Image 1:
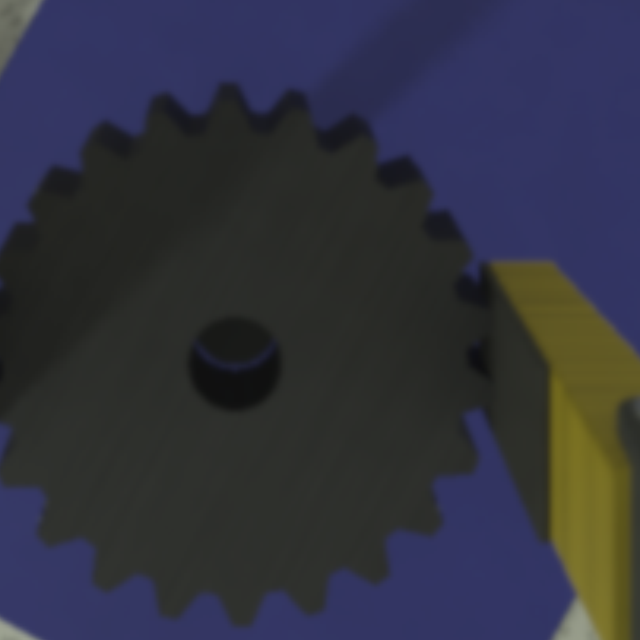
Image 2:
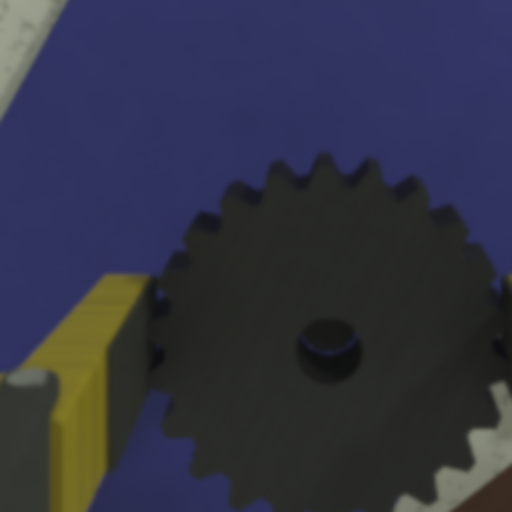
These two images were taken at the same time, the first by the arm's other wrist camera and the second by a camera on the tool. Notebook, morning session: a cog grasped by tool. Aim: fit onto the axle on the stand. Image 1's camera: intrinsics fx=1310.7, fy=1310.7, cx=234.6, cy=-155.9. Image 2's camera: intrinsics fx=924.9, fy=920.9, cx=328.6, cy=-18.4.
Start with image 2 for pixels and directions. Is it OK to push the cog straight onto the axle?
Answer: Yes. It's lined up and straight, so slide it straight on.
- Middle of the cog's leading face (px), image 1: (235, 324)
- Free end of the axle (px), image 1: (235, 323)
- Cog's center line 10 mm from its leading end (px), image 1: (235, 357)
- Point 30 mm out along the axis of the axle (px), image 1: (235, 436)
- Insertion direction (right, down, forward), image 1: [0.00, 0.00, 1.00]
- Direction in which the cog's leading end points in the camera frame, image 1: [0.00, 0.00, 1.00]
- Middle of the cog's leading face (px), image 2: (329, 322)
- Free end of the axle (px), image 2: (329, 322)
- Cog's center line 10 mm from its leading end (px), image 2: (329, 346)
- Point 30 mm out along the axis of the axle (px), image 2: (329, 403)
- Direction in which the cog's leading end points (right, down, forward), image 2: [0.00, 0.00, 1.00]
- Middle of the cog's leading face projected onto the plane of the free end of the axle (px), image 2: (329, 322)
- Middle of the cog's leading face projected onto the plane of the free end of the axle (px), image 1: (235, 323)
